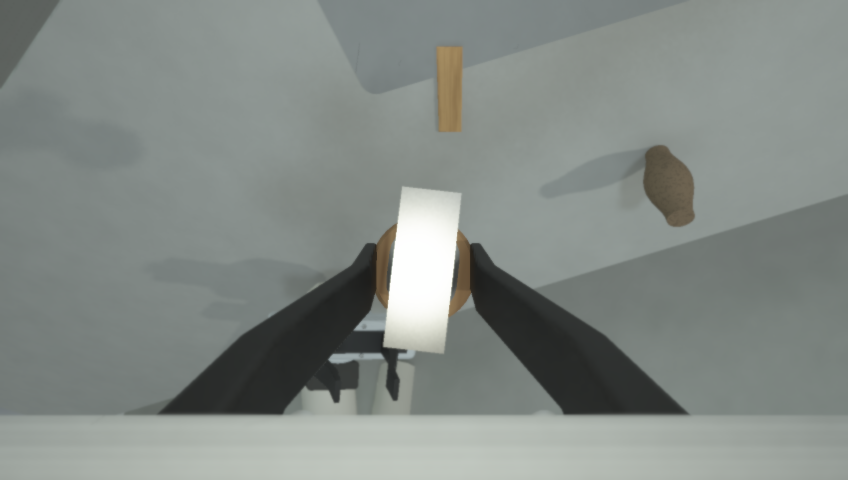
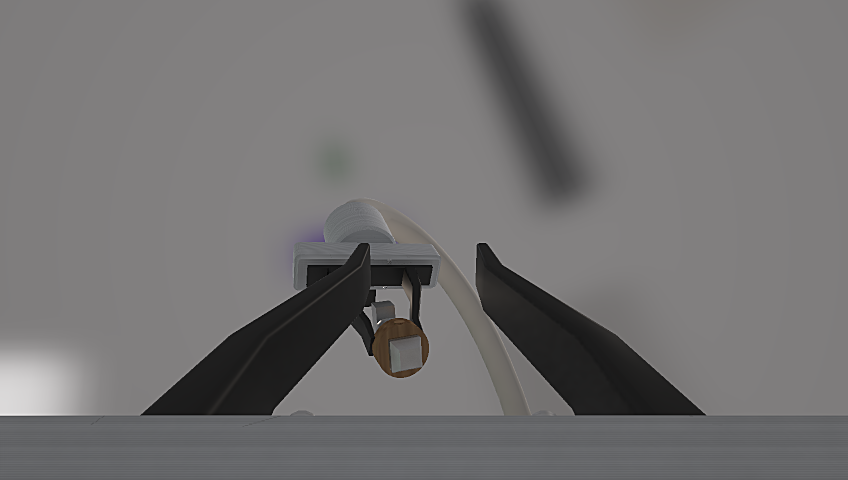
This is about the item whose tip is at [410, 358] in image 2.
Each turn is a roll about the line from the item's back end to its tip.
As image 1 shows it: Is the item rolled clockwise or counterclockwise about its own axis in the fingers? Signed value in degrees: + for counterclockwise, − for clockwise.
-7

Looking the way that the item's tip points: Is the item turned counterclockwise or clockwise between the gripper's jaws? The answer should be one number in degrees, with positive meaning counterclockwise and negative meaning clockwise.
-7

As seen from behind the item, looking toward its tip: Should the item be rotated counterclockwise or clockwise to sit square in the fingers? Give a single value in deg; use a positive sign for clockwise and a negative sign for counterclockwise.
-7
